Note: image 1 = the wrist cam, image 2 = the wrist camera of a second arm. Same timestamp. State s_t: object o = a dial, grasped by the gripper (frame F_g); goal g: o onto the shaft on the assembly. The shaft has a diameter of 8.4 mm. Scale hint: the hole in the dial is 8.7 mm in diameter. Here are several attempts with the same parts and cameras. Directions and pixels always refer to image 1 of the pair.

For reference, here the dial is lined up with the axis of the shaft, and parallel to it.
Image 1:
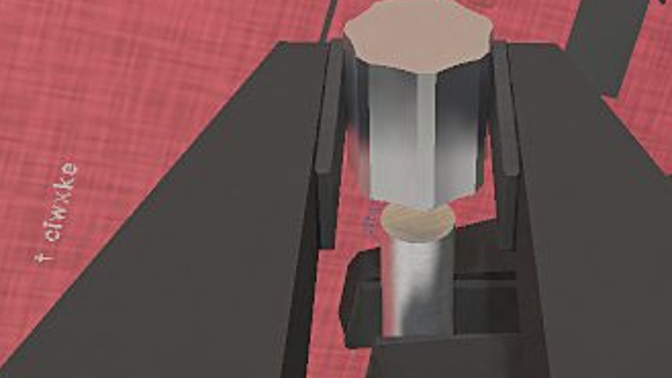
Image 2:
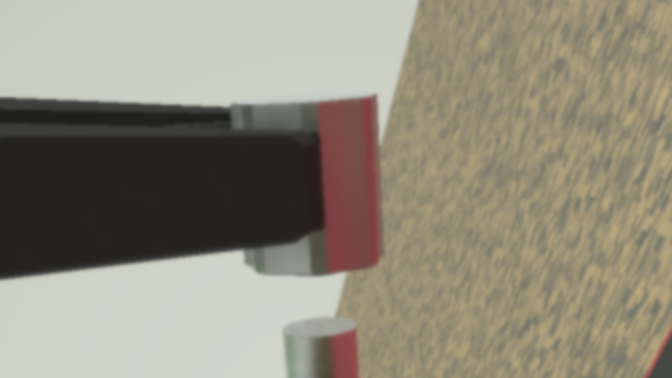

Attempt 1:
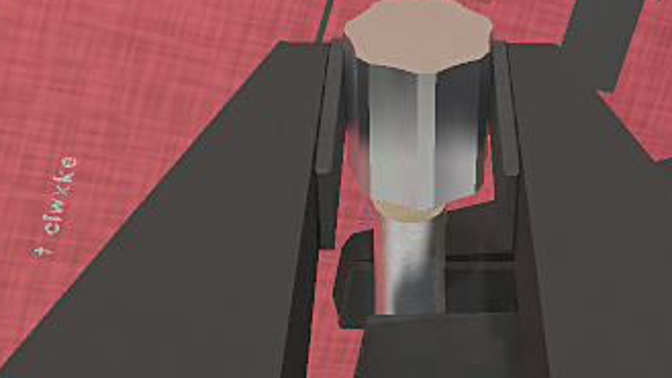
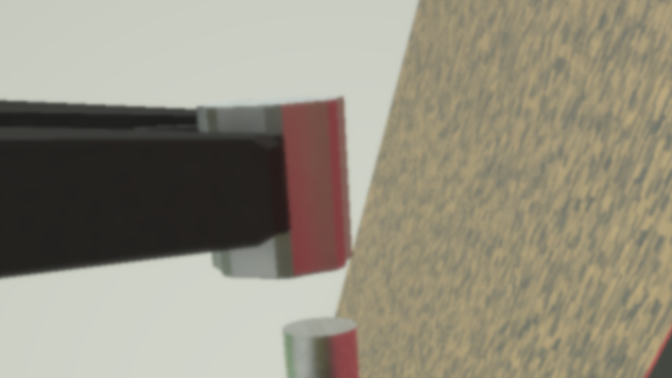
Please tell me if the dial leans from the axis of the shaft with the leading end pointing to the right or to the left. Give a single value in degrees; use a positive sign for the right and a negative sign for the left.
0

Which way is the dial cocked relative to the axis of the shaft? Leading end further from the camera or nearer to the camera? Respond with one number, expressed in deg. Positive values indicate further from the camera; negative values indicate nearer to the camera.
0
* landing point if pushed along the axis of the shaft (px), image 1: x=418, y=218
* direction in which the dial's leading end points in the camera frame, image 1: [-0.01, 0.85, 0.52]
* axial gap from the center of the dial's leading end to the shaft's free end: 7.1 mm

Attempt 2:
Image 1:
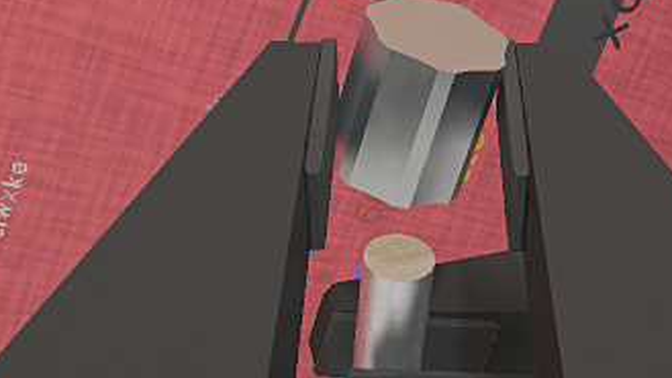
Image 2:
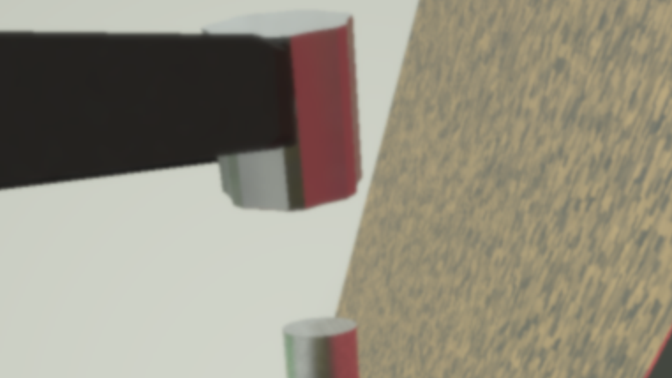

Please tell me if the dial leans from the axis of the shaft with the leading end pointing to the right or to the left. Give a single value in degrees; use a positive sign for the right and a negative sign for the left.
-10

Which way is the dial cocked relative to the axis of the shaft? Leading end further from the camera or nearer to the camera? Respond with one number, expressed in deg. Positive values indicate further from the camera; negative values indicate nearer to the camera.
-2
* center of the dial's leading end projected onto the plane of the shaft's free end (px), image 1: x=382, y=270
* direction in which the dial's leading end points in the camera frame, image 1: [-0.28, 0.84, 0.46]
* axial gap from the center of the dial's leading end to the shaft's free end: 14.8 mm
